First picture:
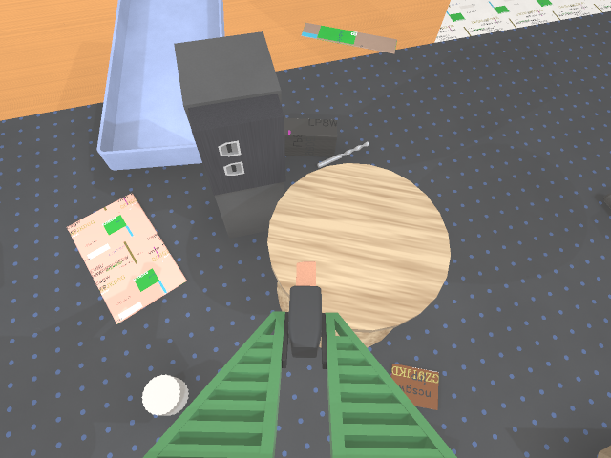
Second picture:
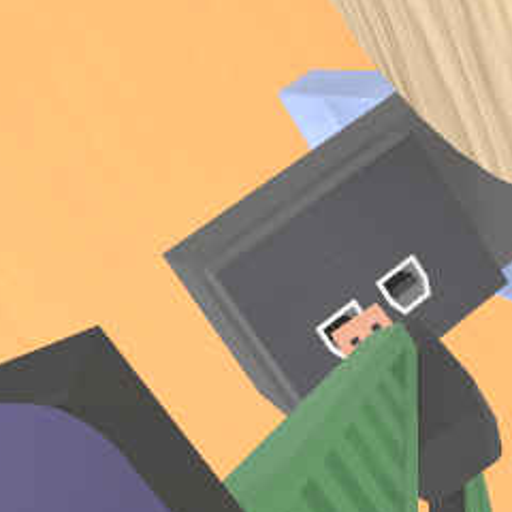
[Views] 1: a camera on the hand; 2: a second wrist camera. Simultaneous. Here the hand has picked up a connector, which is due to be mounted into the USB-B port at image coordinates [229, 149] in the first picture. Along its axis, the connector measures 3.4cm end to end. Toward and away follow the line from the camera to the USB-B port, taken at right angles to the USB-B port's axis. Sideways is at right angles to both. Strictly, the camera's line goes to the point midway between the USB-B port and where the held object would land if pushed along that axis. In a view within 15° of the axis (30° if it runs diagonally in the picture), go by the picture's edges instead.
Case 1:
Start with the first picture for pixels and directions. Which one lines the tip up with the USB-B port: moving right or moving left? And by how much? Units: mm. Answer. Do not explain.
left, 20.5 mm
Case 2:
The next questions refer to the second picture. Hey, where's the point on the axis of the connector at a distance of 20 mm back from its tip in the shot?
(413, 402)
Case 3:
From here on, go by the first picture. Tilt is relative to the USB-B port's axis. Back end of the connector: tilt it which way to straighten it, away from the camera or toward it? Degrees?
Away from the camera, 11°
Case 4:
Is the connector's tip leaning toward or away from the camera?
It's leaning away from the camera.
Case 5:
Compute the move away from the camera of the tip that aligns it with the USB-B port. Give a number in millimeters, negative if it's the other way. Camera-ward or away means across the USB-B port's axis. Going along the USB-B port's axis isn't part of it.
10.3
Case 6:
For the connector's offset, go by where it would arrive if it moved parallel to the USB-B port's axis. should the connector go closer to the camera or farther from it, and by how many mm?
farther from the camera, 10.3 mm
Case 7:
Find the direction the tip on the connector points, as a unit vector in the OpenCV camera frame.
[0.02, -0.81, 0.58]
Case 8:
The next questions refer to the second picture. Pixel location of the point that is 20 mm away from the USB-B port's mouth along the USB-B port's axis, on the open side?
(378, 345)
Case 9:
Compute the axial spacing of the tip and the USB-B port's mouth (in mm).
71.7 mm
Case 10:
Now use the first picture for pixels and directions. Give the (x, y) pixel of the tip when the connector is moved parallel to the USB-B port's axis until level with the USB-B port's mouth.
(268, 126)
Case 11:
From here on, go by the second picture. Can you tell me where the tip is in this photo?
(364, 335)
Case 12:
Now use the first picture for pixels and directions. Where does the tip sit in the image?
(306, 266)
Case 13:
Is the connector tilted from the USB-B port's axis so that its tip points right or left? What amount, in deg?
right, 15°
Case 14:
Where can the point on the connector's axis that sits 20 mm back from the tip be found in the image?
(305, 314)
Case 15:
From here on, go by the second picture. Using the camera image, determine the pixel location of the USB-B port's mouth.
(347, 332)
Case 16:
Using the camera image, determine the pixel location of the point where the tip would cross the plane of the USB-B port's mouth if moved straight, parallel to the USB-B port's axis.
(253, 289)
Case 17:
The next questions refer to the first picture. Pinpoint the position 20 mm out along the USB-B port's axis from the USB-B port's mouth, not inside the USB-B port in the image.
(236, 183)
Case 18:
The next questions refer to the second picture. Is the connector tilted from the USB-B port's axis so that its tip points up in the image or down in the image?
up
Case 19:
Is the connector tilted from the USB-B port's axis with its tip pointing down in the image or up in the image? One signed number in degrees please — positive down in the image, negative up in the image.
-16
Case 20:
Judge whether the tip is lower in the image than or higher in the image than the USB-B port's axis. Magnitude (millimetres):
higher, 0.6 mm
